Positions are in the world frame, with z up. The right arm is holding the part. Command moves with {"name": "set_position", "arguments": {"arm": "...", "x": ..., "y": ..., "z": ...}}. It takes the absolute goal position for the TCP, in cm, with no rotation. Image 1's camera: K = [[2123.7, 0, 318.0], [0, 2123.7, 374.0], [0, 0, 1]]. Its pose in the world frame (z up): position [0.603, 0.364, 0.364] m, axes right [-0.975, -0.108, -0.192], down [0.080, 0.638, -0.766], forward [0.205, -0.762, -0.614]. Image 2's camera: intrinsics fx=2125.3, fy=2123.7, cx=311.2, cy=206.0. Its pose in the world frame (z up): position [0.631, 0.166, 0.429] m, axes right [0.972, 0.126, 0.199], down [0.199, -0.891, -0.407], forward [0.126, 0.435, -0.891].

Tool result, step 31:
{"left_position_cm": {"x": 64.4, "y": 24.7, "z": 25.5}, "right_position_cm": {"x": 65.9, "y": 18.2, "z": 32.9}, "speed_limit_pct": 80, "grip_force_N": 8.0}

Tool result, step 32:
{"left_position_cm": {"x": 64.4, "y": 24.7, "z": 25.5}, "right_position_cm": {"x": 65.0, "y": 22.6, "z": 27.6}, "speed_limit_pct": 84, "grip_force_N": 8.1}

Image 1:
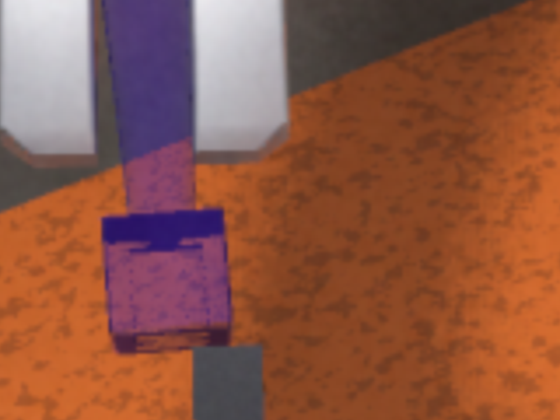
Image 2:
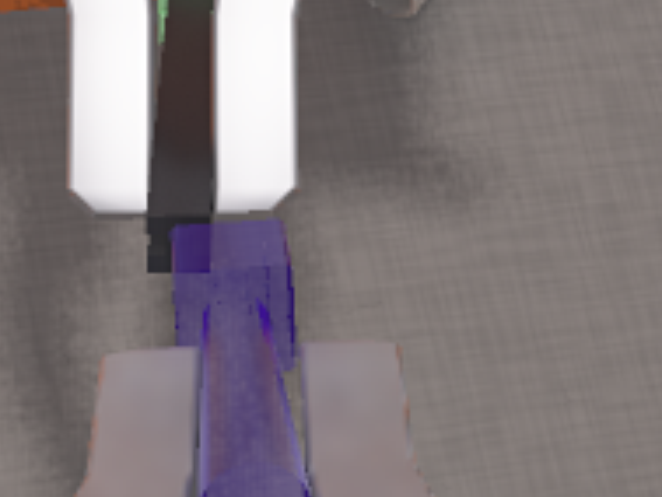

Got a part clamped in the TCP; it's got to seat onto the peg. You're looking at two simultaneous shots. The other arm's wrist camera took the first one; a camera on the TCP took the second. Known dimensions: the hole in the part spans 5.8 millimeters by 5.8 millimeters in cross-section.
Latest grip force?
8.1 N

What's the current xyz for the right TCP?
{"x": 65.0, "y": 22.6, "z": 27.6}

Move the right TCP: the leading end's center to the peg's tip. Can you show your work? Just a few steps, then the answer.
Now at {"x": 65.0, "y": 22.6, "z": 27.6}
Move by {"x": -0.5, "y": 0.2, "z": 0.0}
x: 65.0 - 0.5 = 64.5
y: 22.6 + 0.2 = 22.8
z: 27.6 + 0.0 = 27.6
Answer: {"name": "set_position", "arguments": {"arm": "right", "x": 64.5, "y": 22.8, "z": 27.6}}
